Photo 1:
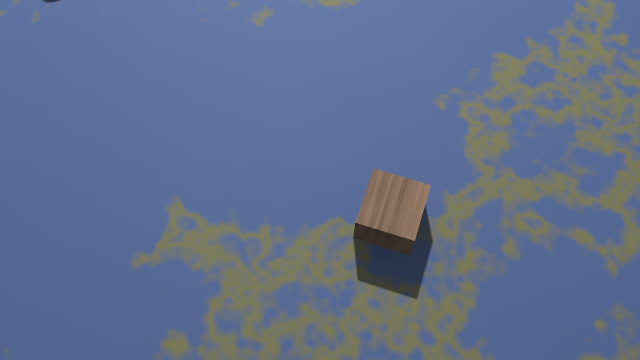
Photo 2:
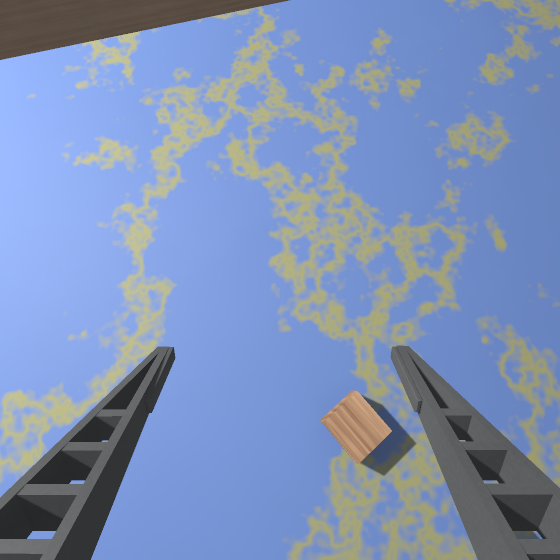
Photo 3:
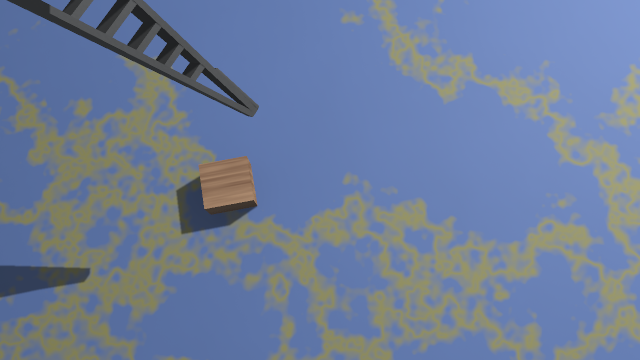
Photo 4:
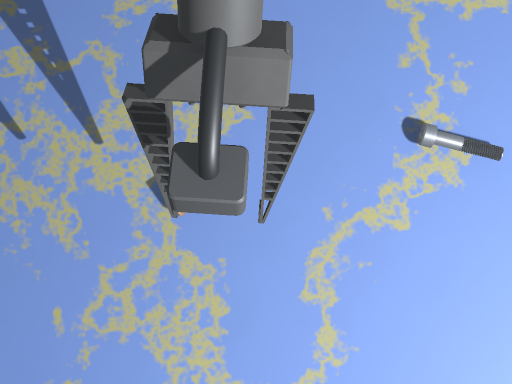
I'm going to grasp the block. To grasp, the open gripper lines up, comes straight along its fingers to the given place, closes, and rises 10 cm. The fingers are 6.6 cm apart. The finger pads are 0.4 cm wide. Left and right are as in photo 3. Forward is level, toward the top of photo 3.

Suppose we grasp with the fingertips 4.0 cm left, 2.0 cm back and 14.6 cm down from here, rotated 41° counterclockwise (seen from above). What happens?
It's held firmly, and lifts cleanly.
